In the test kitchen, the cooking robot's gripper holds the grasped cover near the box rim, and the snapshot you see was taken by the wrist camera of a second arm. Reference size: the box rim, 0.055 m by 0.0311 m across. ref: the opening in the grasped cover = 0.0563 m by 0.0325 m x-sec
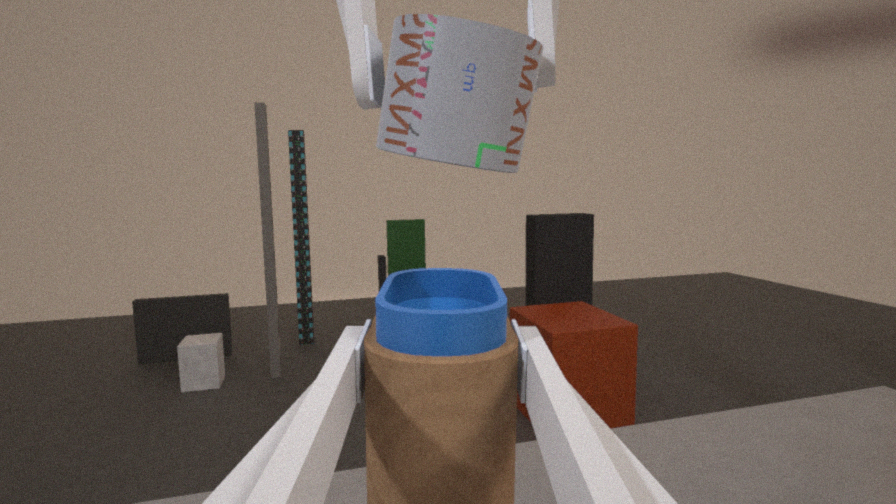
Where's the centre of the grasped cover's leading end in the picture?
(441, 156)
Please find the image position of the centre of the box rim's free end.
(441, 286)
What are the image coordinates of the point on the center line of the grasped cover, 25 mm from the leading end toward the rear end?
(457, 63)
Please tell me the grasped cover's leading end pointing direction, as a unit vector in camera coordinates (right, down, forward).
[-0.17, 0.96, 0.21]
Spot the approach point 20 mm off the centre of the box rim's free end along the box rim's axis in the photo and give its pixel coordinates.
(441, 210)
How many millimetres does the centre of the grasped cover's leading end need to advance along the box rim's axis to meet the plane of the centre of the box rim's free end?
34 mm
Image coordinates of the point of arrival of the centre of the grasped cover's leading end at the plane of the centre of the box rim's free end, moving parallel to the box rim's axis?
(441, 277)
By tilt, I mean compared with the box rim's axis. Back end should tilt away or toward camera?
away
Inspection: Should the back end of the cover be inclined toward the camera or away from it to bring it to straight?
The back end should be inclined 5° away from the camera.
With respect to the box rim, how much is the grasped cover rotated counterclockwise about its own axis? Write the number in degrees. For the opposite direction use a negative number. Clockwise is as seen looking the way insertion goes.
6
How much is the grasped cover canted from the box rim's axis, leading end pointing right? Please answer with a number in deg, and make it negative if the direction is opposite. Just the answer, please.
-10
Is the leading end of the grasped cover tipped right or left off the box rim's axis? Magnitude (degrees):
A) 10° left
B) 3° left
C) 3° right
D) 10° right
A
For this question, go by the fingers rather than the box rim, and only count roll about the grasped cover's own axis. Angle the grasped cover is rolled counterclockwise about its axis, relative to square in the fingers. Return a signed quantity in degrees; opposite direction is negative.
15
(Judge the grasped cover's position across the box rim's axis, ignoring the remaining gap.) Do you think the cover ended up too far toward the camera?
No
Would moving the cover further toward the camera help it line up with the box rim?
Yes
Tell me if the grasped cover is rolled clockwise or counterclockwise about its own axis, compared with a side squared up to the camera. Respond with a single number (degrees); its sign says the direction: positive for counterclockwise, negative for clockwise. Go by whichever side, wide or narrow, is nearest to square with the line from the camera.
6
